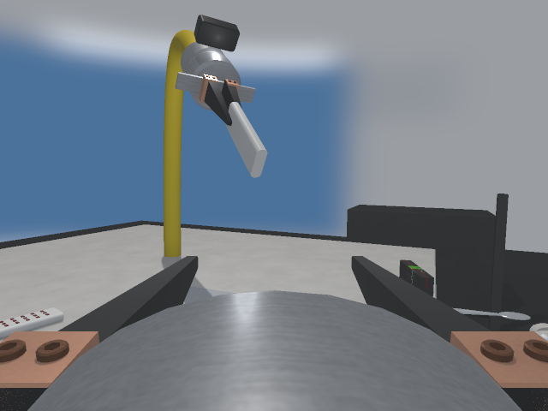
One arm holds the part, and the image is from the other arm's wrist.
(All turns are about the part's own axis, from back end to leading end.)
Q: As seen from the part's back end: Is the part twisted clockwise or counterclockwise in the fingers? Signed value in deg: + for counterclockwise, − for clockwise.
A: -4

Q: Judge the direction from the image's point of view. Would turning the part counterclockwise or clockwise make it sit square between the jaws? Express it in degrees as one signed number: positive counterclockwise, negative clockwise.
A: -4
